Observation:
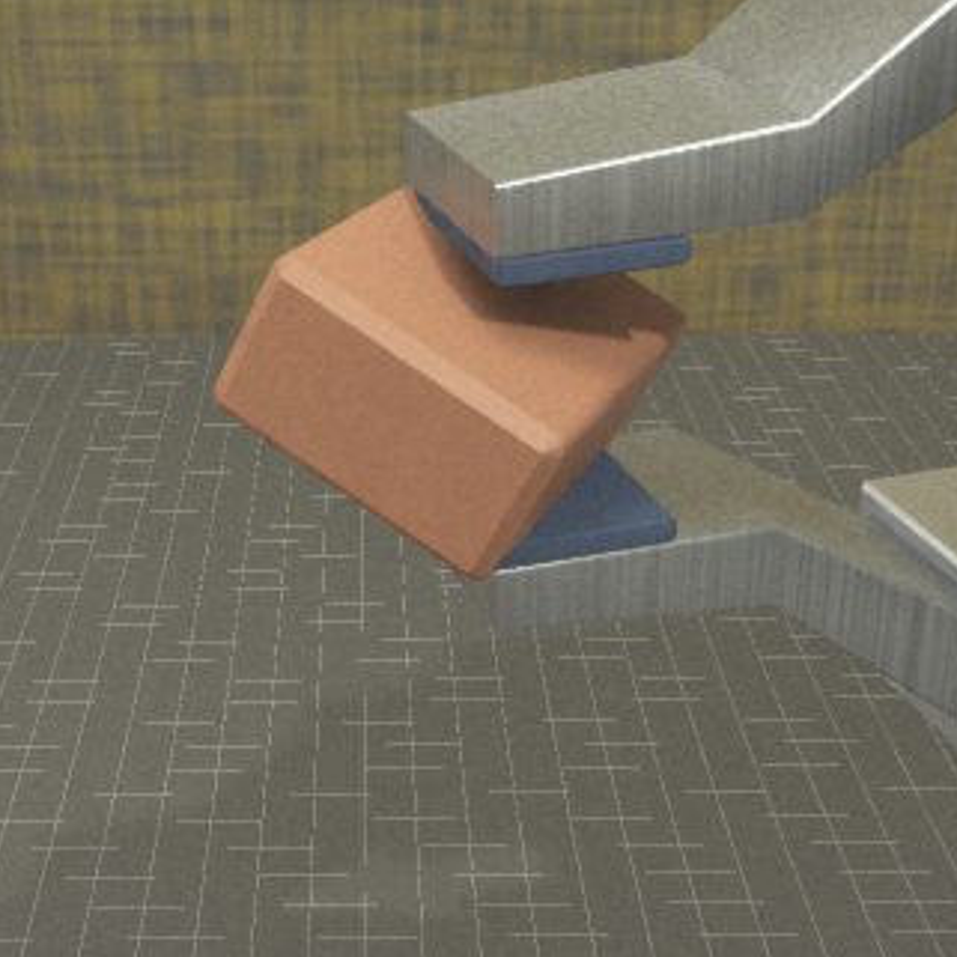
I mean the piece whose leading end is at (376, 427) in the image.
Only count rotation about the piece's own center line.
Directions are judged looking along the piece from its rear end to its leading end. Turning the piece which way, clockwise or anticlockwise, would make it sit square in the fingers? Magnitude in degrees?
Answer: Clockwise, 28 degrees
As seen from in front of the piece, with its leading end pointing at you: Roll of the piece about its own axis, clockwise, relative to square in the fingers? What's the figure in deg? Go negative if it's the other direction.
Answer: 28
